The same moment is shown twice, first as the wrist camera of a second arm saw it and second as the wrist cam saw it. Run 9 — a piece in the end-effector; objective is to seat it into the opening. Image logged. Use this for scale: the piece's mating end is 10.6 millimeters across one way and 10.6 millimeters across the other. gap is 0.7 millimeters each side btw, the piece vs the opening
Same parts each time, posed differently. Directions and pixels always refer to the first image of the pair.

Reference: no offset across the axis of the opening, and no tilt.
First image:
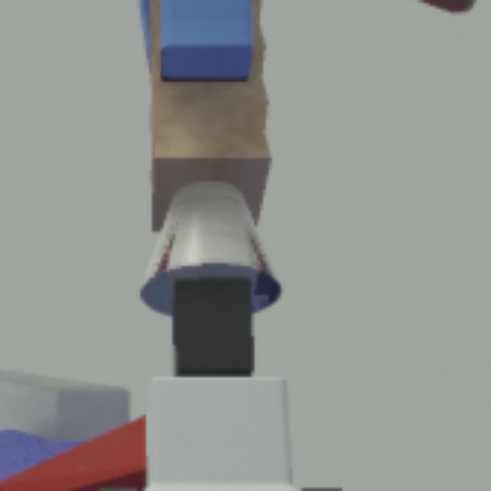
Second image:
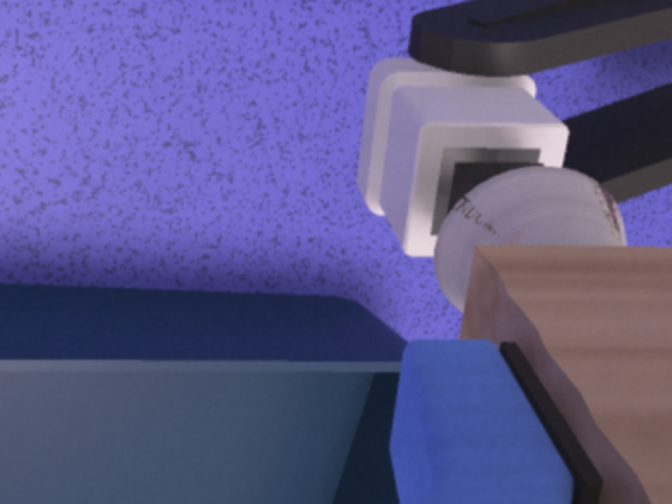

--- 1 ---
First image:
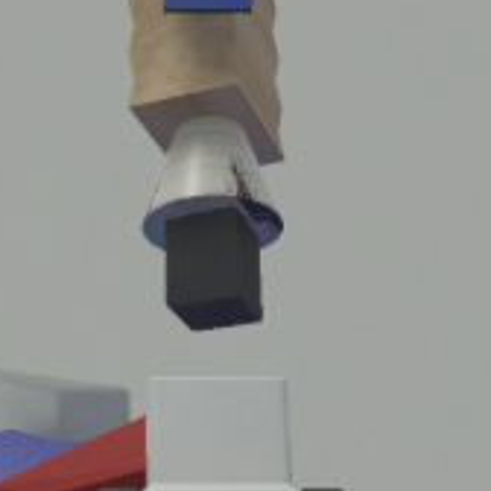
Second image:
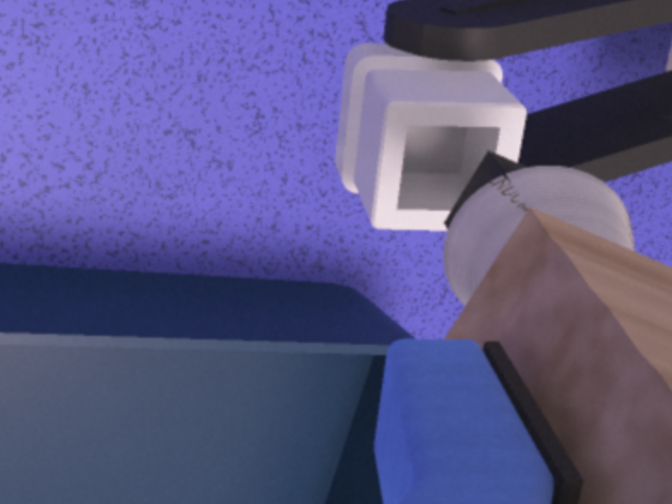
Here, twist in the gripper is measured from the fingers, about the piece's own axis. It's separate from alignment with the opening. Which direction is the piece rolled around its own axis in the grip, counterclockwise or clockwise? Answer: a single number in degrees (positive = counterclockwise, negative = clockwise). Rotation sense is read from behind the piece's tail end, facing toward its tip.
-22
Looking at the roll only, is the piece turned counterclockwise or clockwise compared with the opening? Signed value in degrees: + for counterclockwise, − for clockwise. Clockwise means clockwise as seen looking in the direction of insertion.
-22
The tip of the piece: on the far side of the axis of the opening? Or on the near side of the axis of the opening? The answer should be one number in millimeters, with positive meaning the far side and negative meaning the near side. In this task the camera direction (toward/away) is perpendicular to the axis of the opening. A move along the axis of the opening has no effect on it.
-3.9
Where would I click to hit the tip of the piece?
(215, 315)
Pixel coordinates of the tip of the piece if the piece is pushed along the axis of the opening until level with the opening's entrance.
(217, 388)

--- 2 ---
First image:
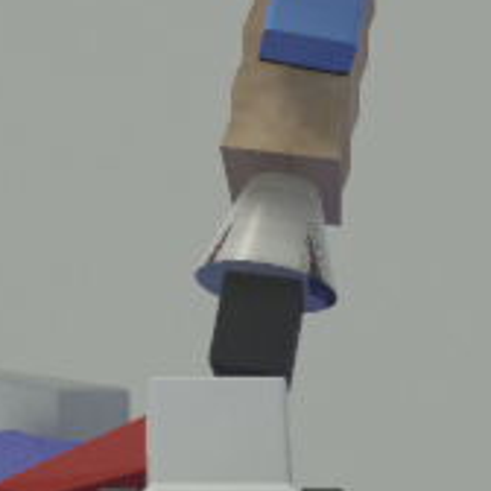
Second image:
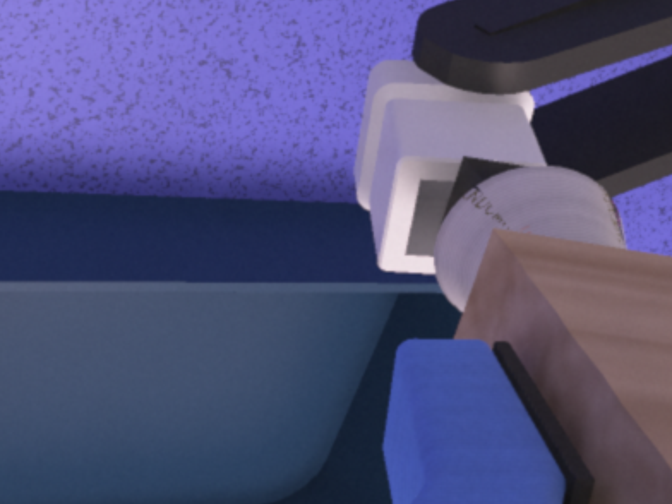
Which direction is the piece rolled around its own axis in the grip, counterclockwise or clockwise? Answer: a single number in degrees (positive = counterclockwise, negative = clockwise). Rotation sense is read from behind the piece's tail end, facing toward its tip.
-9
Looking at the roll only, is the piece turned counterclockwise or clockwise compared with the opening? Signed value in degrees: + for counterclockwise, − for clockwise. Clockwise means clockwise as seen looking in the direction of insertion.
-9
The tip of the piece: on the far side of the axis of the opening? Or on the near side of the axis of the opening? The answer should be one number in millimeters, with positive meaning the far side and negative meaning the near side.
-2.0
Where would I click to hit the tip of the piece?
(249, 379)
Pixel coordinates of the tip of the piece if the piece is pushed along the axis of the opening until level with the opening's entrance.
(249, 392)

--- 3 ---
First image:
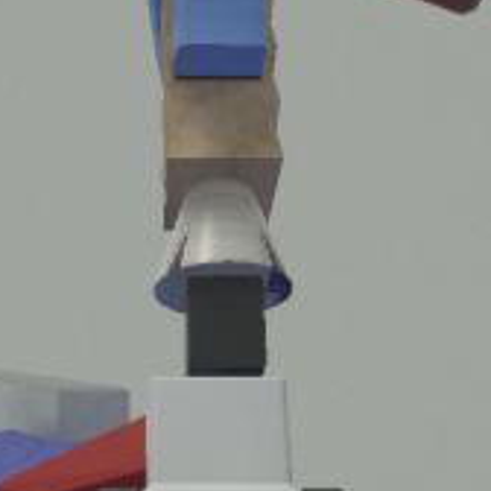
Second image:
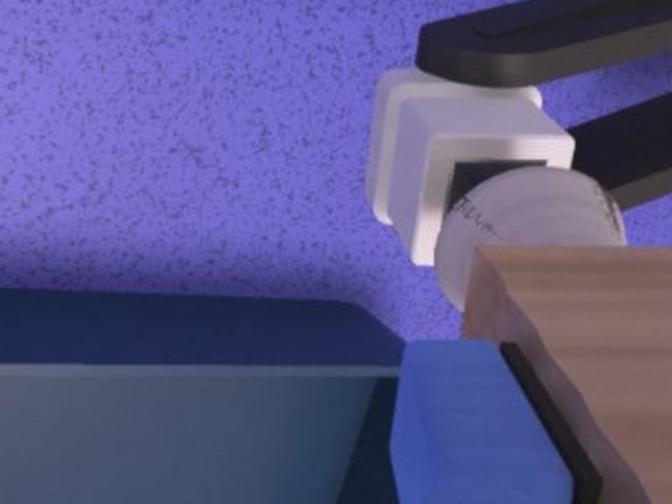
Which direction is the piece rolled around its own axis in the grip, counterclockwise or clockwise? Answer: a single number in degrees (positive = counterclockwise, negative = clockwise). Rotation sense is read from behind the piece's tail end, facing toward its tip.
0
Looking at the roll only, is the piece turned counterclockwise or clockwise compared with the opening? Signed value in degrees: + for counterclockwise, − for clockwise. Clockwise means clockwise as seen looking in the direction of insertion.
0
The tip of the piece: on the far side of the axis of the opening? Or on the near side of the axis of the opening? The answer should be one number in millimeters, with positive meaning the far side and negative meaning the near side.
1.7
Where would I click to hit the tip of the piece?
(225, 378)
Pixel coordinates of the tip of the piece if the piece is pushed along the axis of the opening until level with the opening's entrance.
(226, 401)

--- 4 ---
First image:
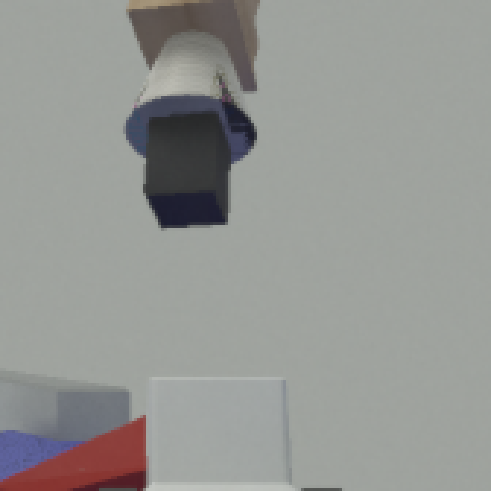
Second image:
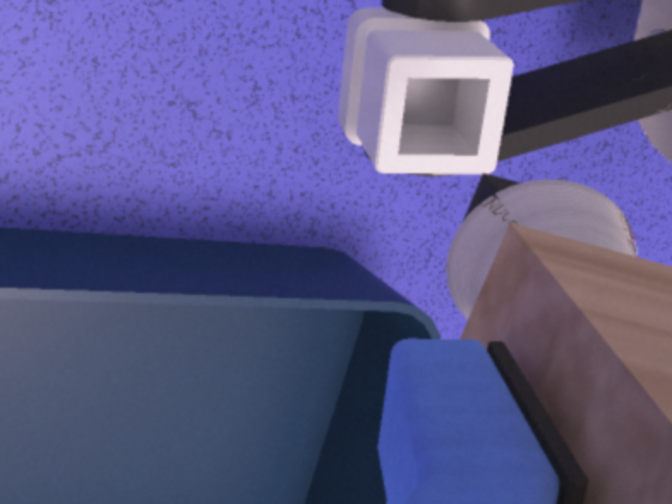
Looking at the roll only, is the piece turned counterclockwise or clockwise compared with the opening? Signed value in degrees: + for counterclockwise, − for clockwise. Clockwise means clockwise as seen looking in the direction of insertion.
-14
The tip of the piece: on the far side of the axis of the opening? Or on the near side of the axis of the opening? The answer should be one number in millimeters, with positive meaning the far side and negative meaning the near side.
-0.5
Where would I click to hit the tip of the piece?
(186, 210)
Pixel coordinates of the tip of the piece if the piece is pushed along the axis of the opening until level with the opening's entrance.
(190, 397)
